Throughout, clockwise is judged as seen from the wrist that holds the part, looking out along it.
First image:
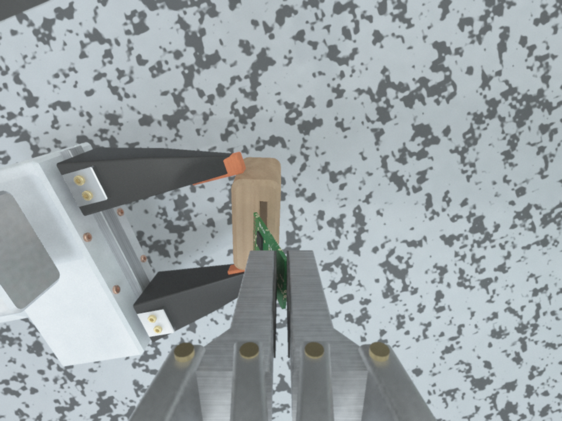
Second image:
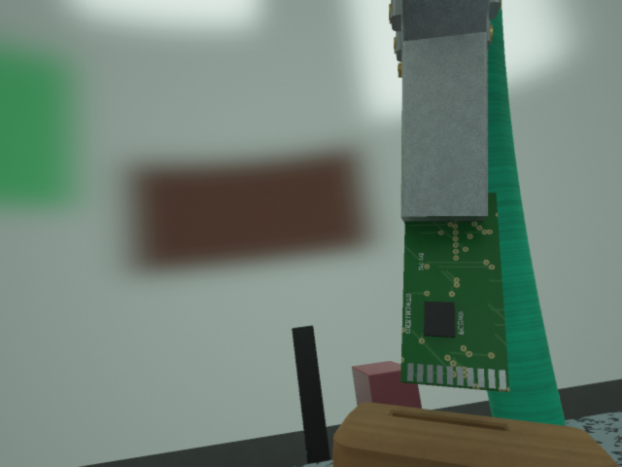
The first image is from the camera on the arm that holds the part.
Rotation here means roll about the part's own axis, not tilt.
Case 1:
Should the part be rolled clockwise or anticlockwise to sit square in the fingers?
anticlockwise
